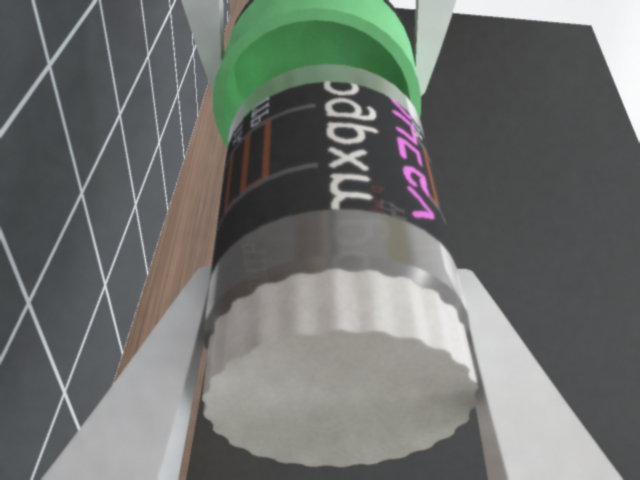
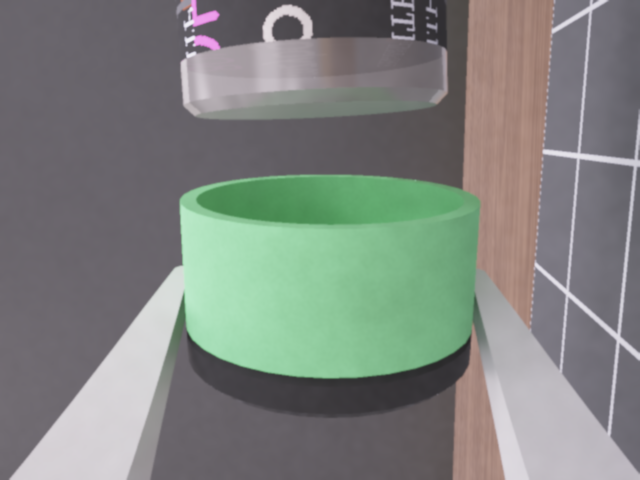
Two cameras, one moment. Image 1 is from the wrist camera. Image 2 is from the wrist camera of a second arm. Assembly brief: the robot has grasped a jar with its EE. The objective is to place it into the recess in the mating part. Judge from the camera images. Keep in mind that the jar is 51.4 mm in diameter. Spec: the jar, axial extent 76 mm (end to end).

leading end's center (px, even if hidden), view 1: [325, 146]
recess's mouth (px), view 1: [316, 112]
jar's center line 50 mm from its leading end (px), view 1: [333, 293]
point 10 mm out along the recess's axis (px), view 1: [315, 130]
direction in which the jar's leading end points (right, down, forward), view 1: [-0.02, -0.71, 0.70]
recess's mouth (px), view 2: [329, 195]
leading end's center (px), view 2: [315, 111]
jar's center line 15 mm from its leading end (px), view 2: [312, 33]
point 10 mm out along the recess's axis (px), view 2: [329, 146]
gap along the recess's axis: 16.8 mm
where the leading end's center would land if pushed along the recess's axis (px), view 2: [315, 194]
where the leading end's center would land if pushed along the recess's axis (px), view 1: [326, 115]
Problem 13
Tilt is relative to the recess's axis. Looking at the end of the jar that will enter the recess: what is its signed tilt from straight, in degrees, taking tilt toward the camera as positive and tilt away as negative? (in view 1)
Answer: 5°
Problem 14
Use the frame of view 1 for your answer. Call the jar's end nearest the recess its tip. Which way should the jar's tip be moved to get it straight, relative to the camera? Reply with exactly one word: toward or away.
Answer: away
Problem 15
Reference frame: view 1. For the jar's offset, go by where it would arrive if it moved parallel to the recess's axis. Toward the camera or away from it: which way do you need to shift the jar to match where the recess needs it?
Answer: Toward
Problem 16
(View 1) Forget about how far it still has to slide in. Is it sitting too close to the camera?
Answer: No
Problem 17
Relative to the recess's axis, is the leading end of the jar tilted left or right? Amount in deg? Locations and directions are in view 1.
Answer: left, 3°
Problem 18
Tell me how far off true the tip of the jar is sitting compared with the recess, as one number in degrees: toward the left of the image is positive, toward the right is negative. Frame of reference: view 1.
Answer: 3°
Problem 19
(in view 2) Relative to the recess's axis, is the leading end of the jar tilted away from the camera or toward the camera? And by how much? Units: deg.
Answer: toward, 6°
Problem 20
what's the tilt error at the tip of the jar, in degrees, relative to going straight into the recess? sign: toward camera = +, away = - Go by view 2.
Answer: +6°
